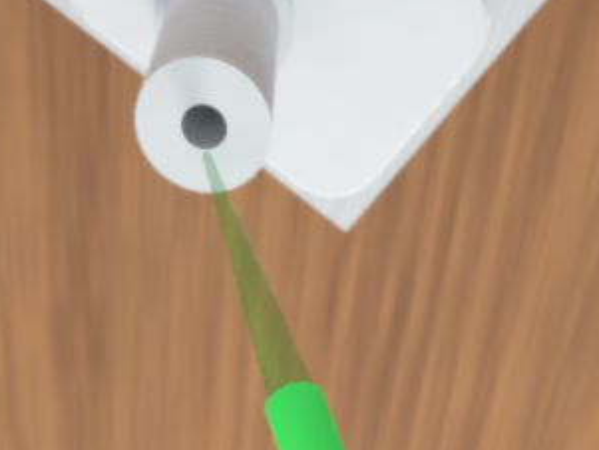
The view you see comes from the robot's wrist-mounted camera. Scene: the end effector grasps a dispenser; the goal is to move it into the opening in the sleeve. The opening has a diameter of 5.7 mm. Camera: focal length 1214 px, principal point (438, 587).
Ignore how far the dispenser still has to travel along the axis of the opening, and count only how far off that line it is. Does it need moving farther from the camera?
No.

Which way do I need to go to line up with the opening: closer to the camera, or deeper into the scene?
Closer to the camera.

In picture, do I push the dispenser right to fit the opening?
No

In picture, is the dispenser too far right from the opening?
Yes

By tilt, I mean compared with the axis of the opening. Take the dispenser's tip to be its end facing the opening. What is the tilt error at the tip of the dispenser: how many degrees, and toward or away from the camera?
15° toward the camera

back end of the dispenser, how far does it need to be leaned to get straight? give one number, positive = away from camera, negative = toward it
-15°

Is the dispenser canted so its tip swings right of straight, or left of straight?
Left

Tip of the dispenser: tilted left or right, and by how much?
Left by 20°

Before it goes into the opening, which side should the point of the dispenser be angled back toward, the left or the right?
It should be angled back toward the right.
